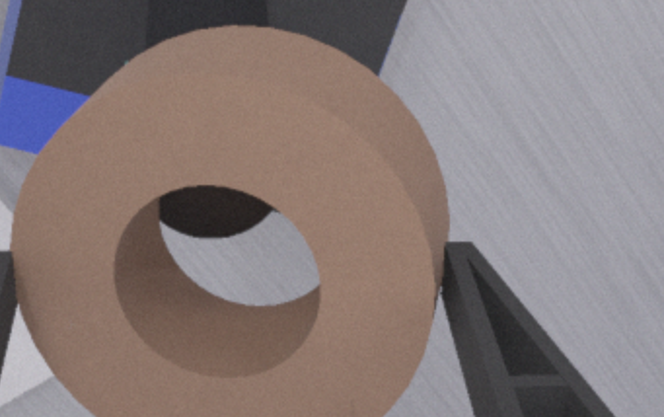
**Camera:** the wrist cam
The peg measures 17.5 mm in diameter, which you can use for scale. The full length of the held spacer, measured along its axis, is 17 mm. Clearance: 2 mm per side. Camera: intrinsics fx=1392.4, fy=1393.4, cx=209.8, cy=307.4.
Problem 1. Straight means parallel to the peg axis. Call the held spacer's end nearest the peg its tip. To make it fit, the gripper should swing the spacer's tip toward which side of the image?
Left

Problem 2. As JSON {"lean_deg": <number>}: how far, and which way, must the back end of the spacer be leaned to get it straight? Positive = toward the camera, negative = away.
{"lean_deg": -7.0}

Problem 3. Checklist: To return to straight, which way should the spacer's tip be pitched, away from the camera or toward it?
The tip should be pitched 7.0° toward the camera.

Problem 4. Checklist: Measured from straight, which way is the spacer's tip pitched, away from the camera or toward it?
The tip is pitched 7.0° away from the camera.

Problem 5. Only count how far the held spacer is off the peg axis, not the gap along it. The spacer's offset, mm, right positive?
4.3 mm

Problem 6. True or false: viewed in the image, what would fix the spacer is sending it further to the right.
False

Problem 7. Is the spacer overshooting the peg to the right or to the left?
right

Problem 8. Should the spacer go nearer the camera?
Yes

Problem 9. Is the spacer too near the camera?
No

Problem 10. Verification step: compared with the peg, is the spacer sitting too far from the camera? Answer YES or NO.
YES
